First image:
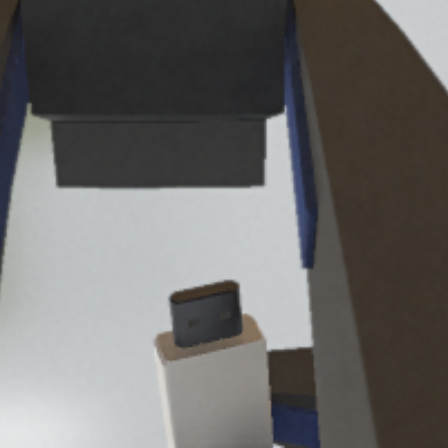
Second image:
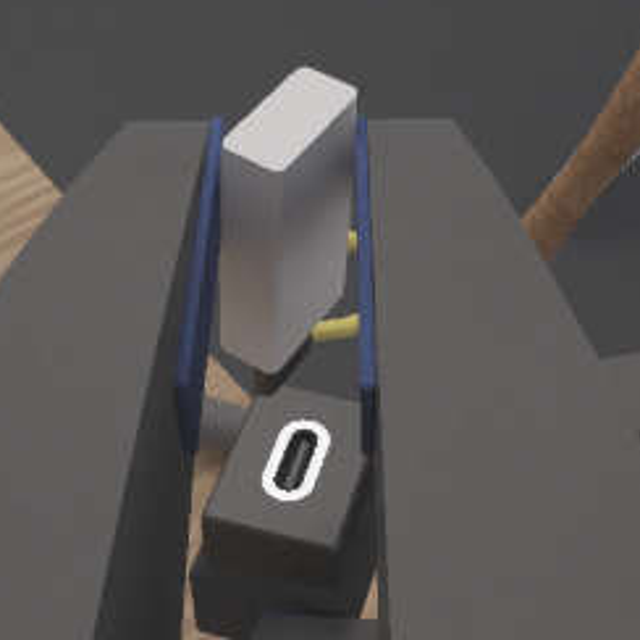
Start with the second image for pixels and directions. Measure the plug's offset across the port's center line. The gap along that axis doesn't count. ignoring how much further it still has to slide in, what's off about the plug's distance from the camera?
it's too close
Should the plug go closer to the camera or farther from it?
Farther
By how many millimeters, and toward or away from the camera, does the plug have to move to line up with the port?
4 mm away from the camera.
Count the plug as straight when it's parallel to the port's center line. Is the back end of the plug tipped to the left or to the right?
right
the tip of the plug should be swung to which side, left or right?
right
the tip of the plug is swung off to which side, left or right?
left
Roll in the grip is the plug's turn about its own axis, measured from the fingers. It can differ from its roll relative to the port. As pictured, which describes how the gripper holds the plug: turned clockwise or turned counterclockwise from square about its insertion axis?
It's held turned clockwise from square.
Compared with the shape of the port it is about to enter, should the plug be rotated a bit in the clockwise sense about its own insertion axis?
No
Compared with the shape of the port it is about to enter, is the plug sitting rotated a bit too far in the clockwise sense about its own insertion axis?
Yes
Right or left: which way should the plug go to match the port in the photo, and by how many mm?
Right, 1 mm
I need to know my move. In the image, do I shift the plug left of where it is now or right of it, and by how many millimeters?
Right of it, 1 mm
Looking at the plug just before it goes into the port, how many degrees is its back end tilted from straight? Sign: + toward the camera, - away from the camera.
+5°
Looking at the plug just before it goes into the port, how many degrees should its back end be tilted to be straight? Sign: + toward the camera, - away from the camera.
-5°
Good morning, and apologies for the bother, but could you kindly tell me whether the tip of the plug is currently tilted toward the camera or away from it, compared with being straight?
Away
